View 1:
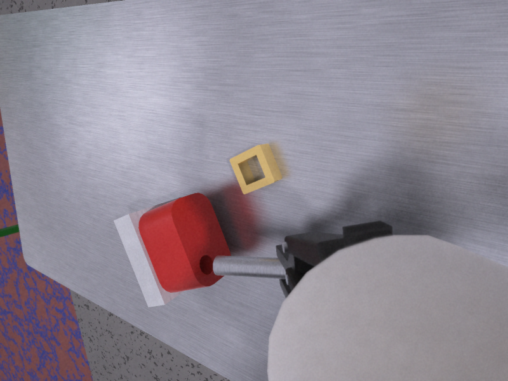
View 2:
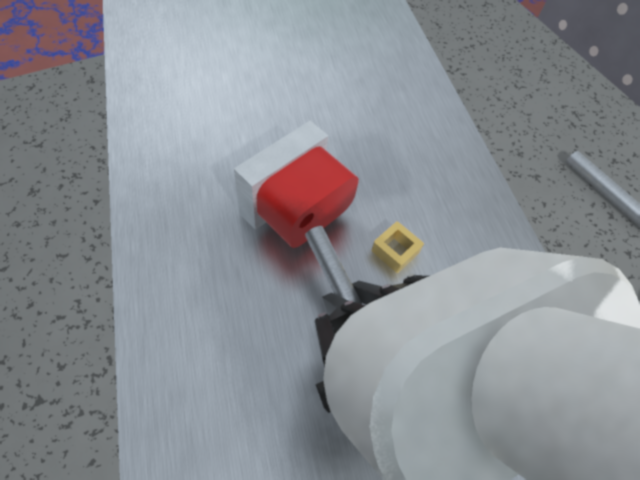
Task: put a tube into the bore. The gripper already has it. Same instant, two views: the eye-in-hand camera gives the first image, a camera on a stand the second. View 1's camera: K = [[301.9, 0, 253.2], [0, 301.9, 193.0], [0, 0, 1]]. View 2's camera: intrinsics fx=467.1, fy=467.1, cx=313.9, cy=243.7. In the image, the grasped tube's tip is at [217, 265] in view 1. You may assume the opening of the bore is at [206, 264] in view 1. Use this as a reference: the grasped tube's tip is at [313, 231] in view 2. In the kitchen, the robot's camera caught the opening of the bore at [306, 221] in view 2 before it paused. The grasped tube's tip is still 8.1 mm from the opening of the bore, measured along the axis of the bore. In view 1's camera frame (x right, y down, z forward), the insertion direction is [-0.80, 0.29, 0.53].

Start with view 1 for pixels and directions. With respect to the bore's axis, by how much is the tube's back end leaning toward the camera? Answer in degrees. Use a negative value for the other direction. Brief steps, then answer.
If it were straight, the tube would be seen about 48° from end-on
It's seen about 62° from end-on
Its back end leans 62 - 48 = 14° away from the camera, so its tip points toward the camera
Answer: -14
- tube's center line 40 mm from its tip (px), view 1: [280, 268]
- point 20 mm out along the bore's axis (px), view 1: [231, 259]
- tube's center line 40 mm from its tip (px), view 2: [343, 290]
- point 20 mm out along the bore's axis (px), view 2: [329, 242]
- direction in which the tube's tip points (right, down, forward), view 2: [-0.43, -0.85, 0.29]
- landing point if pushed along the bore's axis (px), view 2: [304, 222]
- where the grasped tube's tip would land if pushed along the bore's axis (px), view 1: [208, 267]
